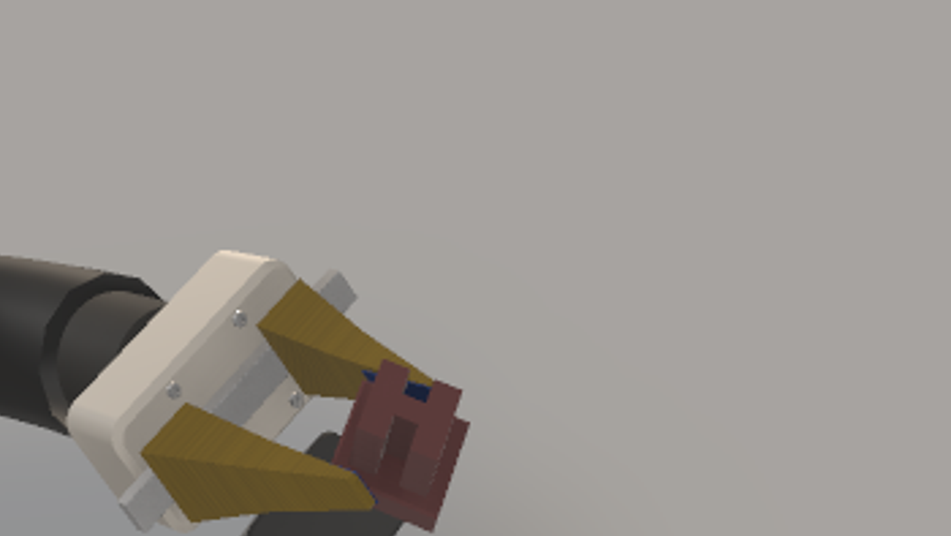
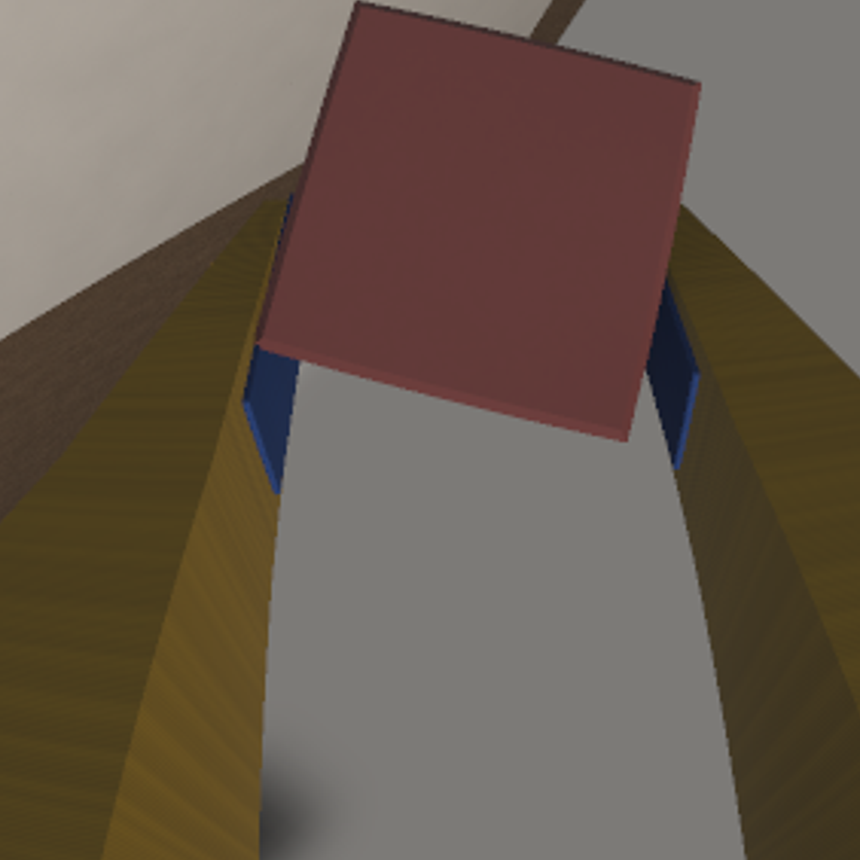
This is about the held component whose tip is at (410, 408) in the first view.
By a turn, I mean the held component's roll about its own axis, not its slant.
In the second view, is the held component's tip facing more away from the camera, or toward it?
away

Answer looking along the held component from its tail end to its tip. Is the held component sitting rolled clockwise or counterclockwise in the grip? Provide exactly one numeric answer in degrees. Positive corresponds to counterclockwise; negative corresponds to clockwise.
-18

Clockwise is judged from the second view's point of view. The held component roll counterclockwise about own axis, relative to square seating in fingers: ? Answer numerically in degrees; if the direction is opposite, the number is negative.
-18

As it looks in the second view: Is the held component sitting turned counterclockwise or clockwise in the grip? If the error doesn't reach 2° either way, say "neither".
clockwise
